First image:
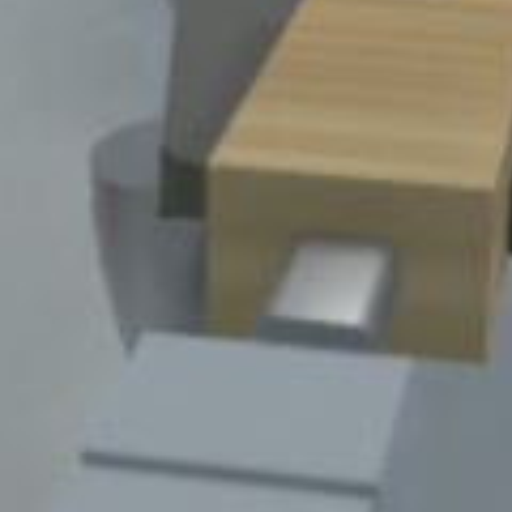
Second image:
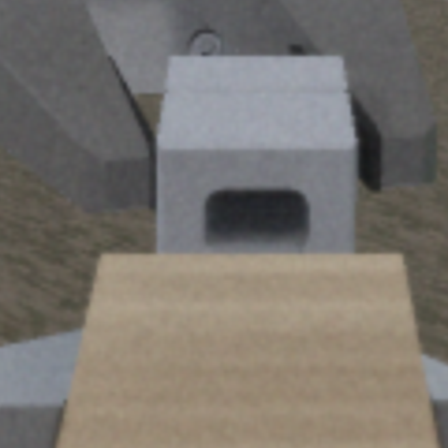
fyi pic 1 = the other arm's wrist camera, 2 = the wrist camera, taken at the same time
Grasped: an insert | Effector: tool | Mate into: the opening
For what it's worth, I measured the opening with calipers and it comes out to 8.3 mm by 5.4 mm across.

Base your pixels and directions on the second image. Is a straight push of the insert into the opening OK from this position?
Yes. It's lined up and straight, so slide it straight in.
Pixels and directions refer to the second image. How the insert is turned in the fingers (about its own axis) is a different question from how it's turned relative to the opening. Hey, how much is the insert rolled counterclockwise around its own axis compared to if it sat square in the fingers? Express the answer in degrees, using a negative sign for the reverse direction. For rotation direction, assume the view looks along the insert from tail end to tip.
0
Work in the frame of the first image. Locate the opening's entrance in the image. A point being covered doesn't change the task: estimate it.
(276, 439)
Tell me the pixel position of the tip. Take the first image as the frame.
(313, 351)
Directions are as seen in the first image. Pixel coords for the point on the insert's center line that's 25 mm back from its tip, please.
(373, 193)
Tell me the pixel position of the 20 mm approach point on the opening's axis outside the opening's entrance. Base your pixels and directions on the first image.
(333, 288)
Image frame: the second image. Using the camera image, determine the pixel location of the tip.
(253, 272)
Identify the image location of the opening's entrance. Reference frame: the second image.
(256, 221)
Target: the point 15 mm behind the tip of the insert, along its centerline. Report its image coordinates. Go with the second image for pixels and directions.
(251, 361)
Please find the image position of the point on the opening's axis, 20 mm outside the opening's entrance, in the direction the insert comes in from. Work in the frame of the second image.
(256, 327)
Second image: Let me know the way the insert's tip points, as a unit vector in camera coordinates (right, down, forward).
[-0.04, -0.20, 0.98]
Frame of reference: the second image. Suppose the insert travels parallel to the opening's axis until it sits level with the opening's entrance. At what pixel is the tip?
(253, 219)
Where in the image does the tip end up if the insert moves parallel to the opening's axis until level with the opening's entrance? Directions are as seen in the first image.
(281, 437)
